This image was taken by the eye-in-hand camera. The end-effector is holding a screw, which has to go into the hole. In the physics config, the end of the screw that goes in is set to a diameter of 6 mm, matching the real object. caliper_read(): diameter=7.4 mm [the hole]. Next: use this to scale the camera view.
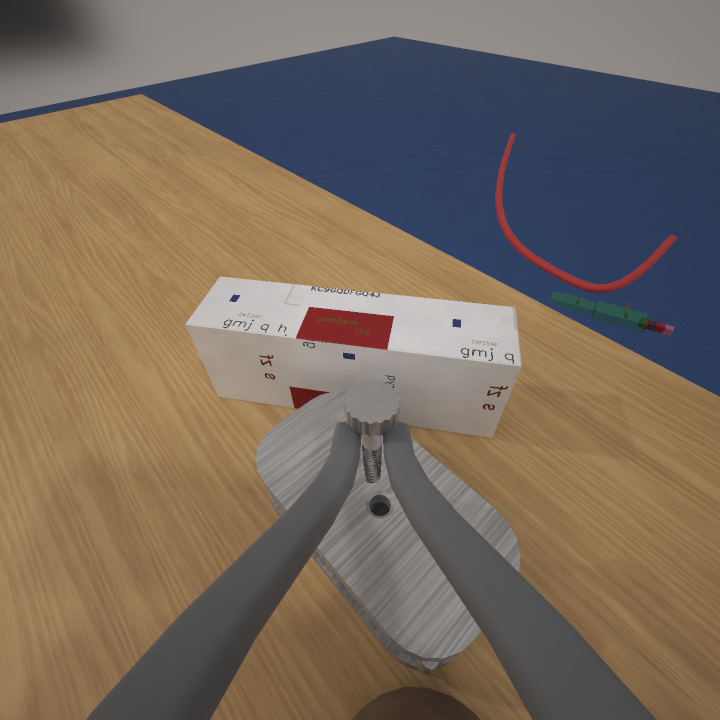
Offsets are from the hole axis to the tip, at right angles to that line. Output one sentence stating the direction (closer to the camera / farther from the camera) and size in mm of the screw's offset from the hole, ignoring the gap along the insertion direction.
The screw is 4.4 mm farther from the camera.
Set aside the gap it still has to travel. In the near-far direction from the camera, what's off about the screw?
It's too far from the camera.
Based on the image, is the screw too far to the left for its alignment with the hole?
Yes
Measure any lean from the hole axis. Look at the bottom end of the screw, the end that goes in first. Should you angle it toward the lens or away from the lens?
away
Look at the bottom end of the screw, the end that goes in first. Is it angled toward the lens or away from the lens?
toward
